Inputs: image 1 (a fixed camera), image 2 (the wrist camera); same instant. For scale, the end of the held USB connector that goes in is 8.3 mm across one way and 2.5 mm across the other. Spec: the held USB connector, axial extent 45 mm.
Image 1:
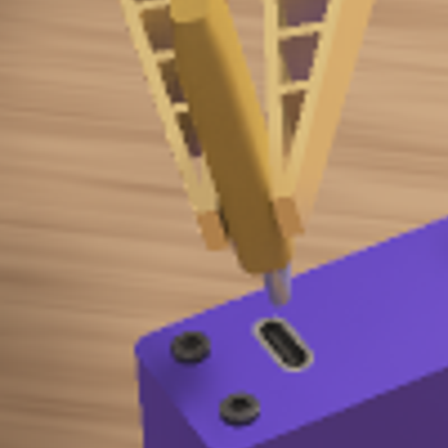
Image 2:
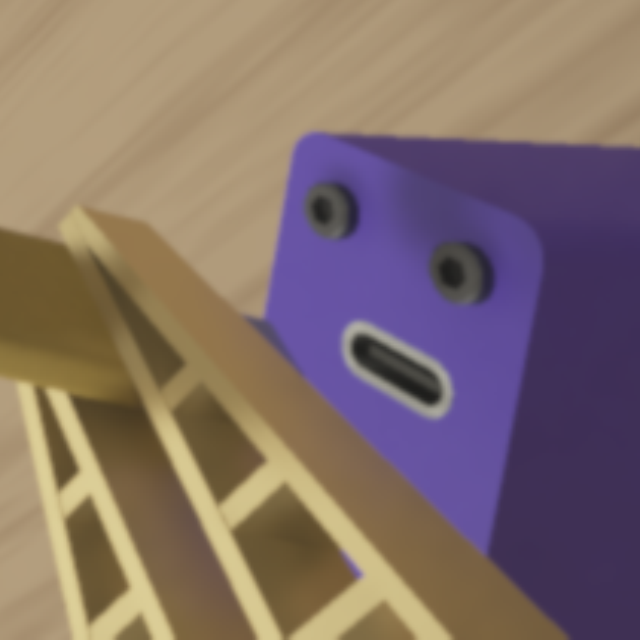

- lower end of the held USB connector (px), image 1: (280, 281)
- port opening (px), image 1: (283, 344)
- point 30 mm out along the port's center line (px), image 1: (269, 141)
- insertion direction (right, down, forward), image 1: [-0.02, 0.82, 0.57]
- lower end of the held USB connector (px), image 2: (284, 367)
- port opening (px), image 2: (395, 368)
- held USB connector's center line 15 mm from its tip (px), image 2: (114, 327)
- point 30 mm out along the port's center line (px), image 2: (37, 360)
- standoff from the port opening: 9 mm
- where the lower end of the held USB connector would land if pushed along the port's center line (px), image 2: (394, 369)
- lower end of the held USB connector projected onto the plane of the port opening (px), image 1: (284, 344)
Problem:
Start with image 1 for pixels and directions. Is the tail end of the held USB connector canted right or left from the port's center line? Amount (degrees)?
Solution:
left, 10°
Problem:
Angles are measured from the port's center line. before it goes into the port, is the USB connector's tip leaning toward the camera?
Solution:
no
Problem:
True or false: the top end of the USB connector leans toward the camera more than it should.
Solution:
True
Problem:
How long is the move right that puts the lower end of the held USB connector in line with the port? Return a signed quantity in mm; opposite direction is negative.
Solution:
0
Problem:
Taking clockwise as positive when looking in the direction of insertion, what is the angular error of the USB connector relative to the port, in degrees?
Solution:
27°
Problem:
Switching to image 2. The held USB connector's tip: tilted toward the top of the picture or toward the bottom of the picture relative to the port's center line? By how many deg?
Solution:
down, 10°
